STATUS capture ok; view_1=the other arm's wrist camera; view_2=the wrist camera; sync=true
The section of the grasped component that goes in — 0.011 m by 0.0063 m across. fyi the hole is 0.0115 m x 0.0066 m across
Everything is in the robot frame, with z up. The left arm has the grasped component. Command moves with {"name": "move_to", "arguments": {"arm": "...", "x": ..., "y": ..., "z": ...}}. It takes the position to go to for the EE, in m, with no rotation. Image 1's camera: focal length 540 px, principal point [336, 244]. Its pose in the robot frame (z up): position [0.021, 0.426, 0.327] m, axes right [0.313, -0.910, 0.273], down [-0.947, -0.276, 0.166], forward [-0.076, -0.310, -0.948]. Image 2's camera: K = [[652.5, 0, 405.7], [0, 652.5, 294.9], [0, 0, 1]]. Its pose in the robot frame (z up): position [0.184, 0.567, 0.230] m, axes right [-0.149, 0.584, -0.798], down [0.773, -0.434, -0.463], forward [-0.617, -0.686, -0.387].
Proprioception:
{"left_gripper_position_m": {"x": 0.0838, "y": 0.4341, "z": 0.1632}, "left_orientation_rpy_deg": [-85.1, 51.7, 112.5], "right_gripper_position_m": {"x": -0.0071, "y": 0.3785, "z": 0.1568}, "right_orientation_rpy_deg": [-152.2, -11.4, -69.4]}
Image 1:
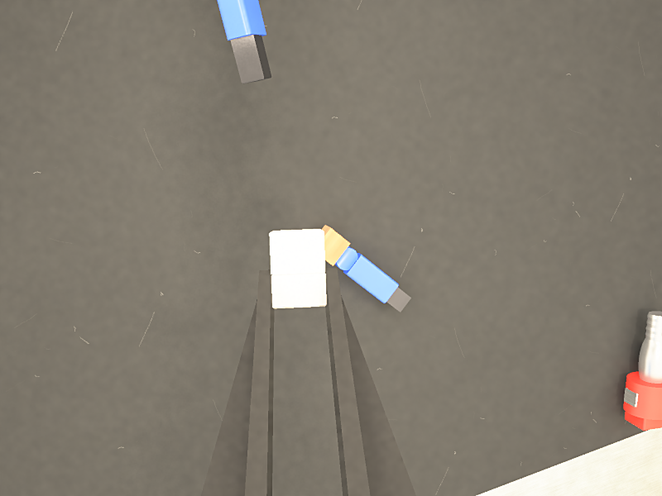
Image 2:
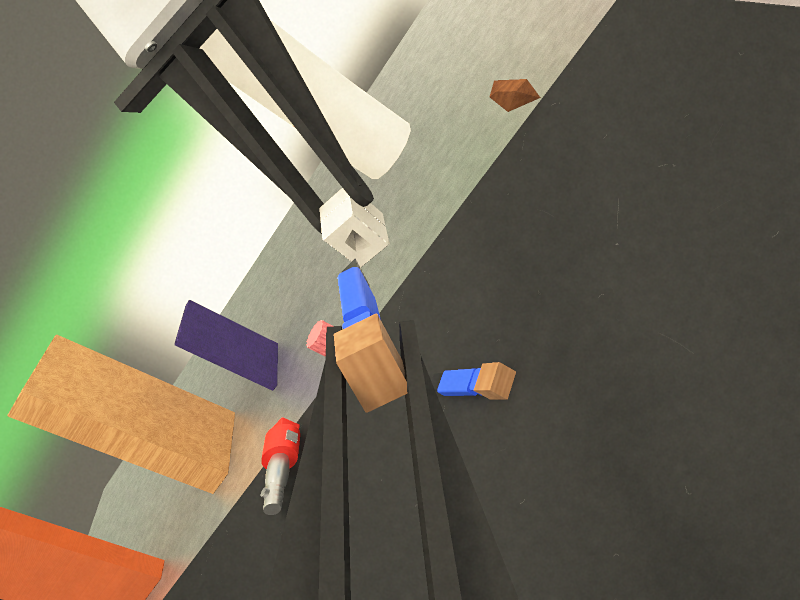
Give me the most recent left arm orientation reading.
[-85.1, 51.7, 112.5]

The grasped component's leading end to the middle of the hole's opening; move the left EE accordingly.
{"name": "move_to", "arguments": {"arm": "left", "x": 0.0440, "y": 0.4070, "z": 0.1542}}
